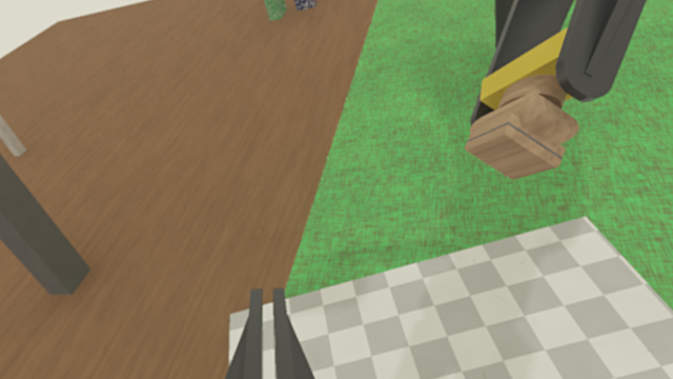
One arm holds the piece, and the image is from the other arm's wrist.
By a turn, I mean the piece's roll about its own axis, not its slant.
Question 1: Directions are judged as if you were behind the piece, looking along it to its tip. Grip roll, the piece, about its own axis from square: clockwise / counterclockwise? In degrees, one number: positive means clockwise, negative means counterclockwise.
-3
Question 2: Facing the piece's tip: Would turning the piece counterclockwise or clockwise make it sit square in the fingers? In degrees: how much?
3° counterclockwise
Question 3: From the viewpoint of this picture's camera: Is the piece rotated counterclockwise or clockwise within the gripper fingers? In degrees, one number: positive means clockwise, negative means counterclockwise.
3
